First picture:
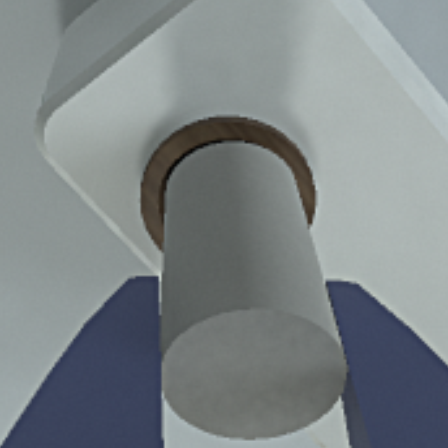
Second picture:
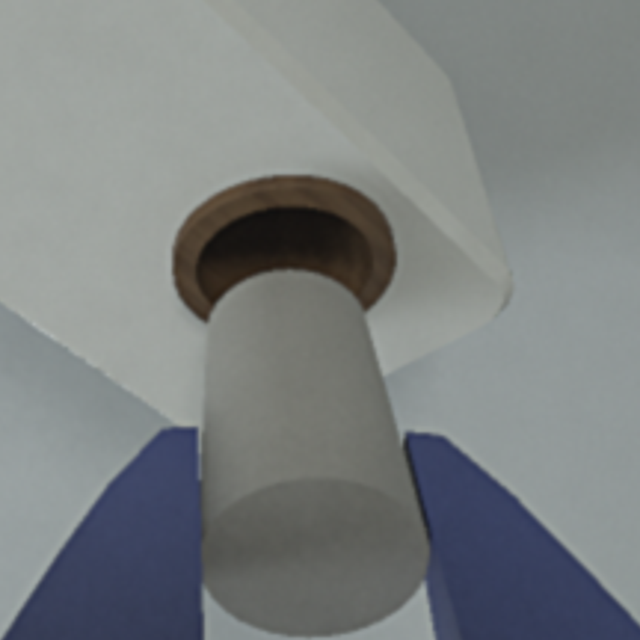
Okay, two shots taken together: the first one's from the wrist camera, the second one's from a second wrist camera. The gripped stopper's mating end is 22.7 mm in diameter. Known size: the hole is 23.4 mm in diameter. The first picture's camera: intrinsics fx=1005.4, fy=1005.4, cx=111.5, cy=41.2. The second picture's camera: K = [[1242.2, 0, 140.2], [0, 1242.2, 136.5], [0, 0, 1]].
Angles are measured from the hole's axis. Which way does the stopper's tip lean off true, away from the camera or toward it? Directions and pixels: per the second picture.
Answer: Away
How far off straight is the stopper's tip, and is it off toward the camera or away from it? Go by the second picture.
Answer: 11°, away from the camera
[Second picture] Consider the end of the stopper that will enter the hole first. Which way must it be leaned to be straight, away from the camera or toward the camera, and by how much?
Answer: Toward the camera, 11°
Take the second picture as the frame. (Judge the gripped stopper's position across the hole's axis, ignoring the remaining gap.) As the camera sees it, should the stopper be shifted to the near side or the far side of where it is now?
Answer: the near side
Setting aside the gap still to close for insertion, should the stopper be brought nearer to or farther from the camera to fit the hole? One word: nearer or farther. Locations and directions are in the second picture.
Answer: nearer
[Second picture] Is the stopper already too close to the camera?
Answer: No
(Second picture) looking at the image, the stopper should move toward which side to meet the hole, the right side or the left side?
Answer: the right side
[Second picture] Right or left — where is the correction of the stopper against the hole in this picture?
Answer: Right
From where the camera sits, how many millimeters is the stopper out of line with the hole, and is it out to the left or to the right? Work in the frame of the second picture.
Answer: 1 mm, to the left
